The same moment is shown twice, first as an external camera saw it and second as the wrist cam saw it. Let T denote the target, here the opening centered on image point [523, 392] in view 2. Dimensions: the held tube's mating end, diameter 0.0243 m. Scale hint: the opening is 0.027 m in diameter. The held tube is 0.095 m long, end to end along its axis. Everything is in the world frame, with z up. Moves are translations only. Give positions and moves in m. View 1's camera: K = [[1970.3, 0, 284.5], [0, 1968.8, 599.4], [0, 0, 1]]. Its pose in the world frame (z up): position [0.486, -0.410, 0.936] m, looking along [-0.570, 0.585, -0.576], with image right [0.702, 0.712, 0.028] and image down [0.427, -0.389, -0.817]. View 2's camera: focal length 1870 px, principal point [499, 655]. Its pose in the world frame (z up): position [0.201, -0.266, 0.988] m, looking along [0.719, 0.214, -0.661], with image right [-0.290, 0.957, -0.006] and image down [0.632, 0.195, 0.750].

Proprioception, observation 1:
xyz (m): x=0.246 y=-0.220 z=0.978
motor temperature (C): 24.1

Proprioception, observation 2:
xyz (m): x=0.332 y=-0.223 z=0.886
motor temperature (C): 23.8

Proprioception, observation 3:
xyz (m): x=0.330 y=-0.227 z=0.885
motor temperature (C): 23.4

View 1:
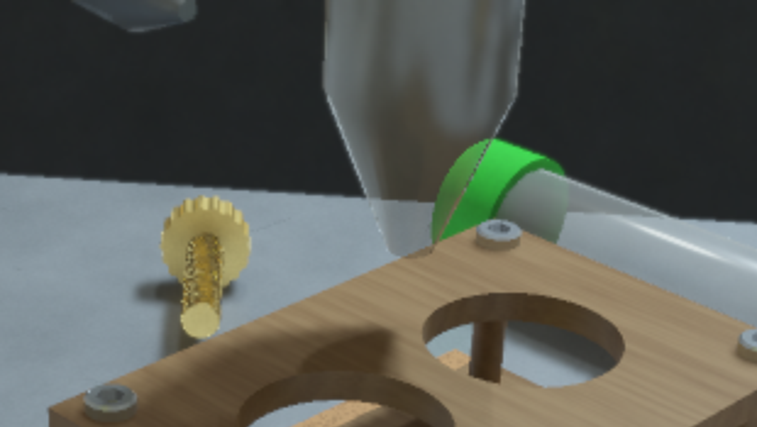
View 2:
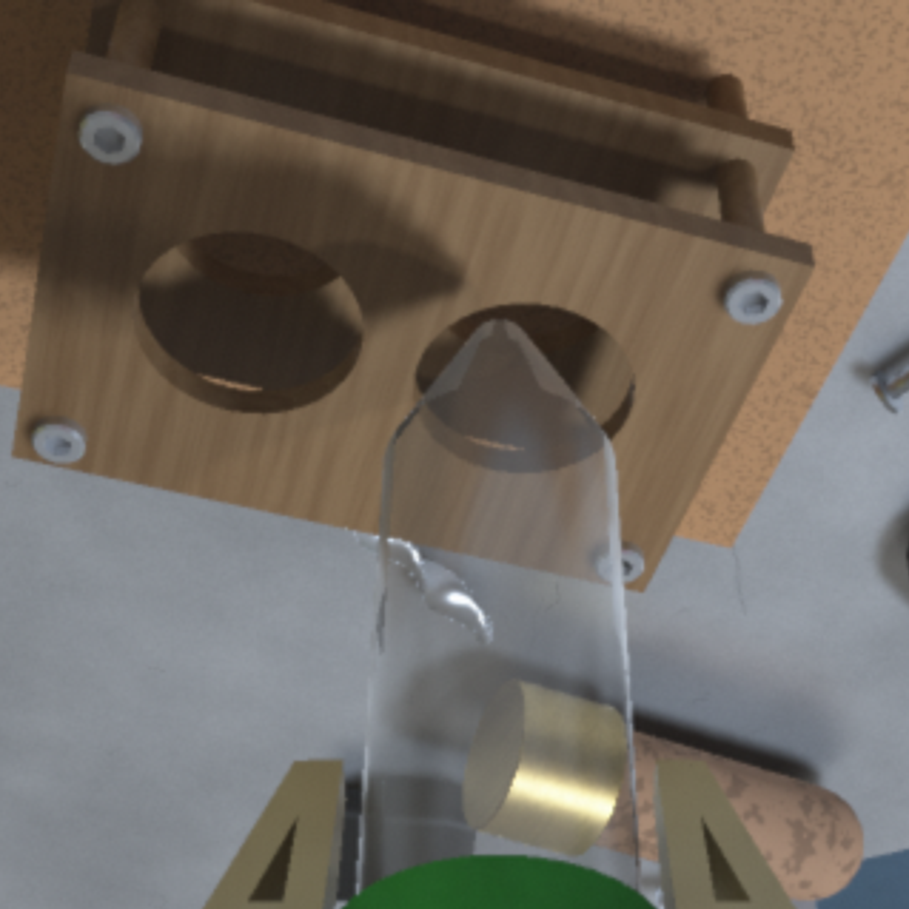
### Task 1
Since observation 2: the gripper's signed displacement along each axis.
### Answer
x=-0.002 y=-0.004 z=-0.001
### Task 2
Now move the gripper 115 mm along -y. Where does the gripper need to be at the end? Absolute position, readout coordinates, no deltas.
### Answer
x=0.330 y=-0.342 z=0.885
